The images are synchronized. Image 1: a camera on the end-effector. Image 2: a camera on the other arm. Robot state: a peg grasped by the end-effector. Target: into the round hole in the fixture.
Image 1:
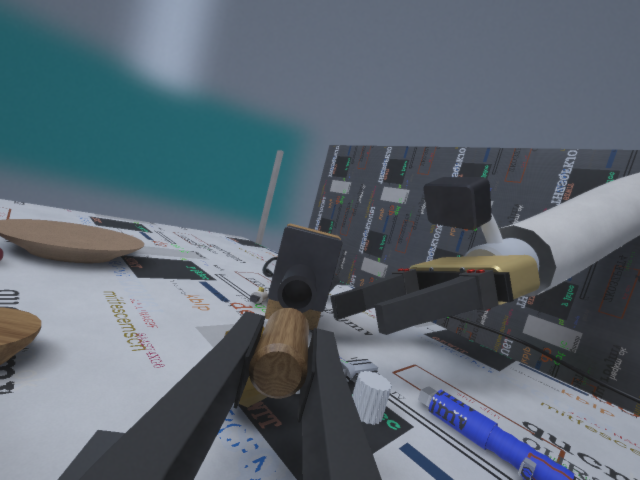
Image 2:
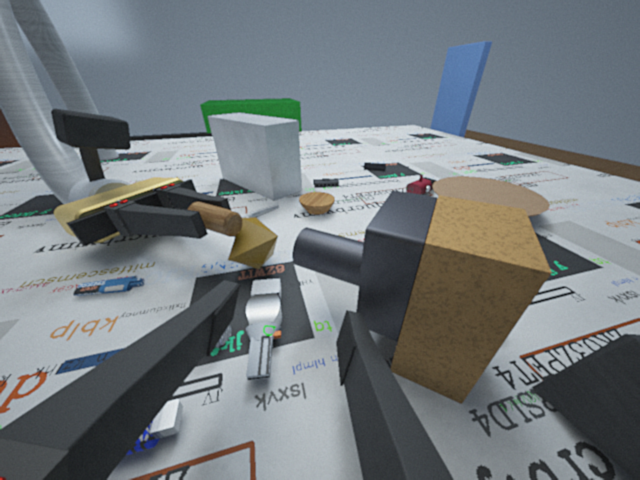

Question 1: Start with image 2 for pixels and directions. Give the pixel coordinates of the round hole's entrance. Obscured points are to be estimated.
[303, 246]

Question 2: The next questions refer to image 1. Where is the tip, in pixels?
[288, 326]

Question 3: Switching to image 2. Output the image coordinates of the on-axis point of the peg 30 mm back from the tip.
[207, 216]

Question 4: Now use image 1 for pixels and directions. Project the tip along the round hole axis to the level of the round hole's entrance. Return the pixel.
[295, 293]

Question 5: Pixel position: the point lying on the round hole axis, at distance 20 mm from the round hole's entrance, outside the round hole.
[295, 303]

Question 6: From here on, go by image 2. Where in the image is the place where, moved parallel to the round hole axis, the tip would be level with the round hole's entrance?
[303, 245]

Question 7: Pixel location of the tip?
[235, 225]

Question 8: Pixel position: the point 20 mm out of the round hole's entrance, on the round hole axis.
[278, 239]

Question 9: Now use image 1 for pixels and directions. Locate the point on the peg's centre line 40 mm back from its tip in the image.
[278, 369]

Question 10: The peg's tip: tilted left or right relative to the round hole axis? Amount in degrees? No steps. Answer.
0°

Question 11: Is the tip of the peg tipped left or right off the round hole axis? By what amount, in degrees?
0°

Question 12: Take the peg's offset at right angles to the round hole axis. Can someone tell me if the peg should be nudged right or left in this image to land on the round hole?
It should be nudged right.

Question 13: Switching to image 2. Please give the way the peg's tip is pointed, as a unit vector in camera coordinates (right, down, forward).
[0.89, 0.25, -0.39]

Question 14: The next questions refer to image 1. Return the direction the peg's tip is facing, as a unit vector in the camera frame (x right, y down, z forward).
[-0.03, -0.11, 0.99]

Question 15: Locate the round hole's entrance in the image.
[296, 294]
